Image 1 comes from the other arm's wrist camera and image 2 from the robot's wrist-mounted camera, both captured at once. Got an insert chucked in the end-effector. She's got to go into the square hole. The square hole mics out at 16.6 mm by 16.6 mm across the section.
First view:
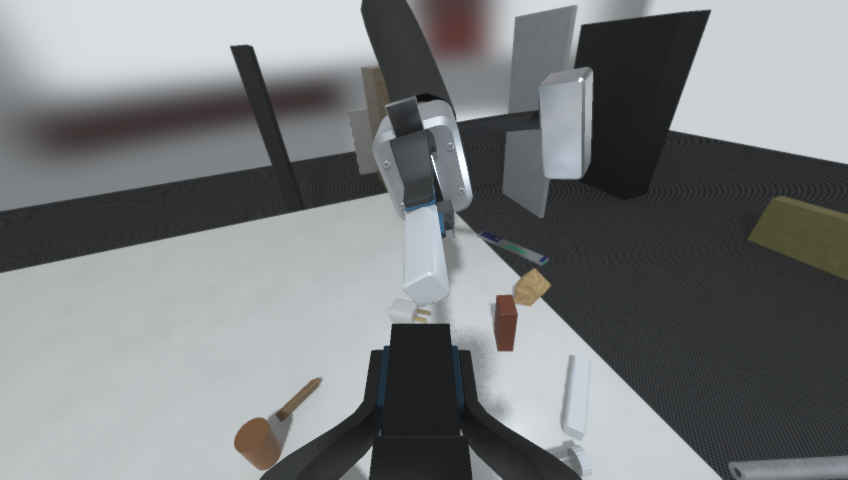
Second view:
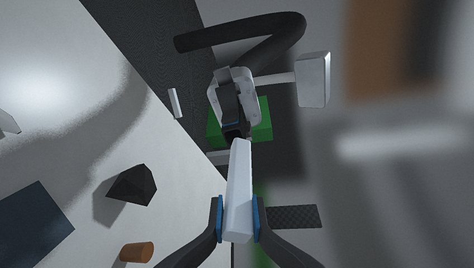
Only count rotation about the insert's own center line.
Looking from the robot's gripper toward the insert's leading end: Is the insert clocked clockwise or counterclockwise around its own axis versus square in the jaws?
clockwise
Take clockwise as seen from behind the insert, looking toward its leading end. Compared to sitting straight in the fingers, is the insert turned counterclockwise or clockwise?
clockwise
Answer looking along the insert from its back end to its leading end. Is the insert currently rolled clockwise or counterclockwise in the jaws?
clockwise
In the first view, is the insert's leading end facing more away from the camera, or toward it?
toward
